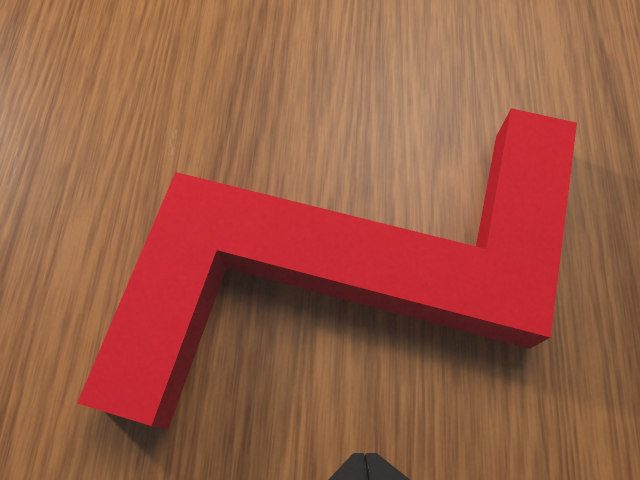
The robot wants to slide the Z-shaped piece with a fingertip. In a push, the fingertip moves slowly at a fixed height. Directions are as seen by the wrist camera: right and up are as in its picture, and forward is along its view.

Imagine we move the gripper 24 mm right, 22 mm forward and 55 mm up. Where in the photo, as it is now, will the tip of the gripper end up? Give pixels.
[441, 250]

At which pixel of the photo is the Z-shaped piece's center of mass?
[349, 259]

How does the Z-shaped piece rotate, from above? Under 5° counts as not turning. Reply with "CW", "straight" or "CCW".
CCW
